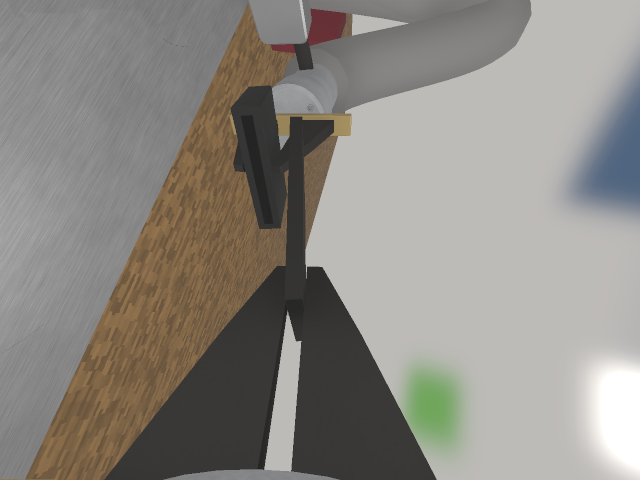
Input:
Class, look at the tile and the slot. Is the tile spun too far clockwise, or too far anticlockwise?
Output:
clockwise

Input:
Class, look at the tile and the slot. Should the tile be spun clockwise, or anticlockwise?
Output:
anticlockwise

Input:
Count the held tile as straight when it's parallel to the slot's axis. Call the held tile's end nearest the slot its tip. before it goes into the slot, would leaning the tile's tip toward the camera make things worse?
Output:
yes

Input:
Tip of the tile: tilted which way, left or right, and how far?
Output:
8° to the left

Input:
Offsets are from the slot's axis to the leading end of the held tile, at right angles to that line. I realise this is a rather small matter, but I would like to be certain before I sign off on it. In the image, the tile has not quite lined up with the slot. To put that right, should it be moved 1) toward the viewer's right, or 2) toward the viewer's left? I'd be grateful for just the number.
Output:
2

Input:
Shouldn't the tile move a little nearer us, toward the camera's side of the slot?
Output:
No

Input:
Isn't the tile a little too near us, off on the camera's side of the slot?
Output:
Yes
